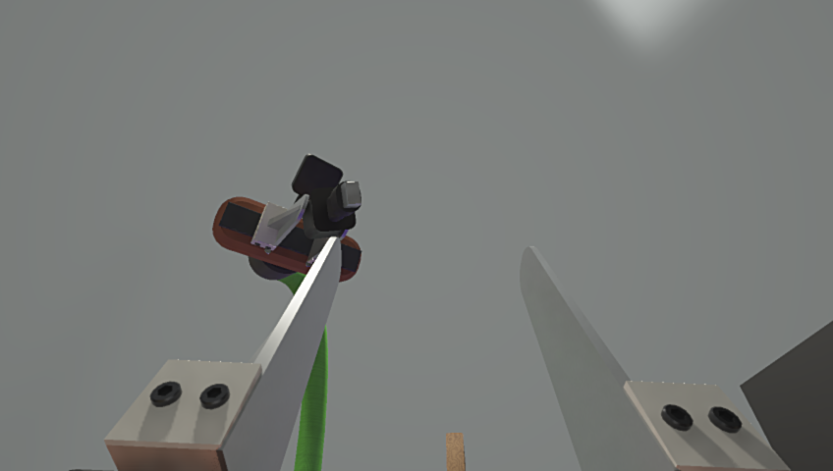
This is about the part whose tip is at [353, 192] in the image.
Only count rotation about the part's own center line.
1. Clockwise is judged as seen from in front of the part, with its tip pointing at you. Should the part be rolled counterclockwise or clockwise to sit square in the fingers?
Clockwise
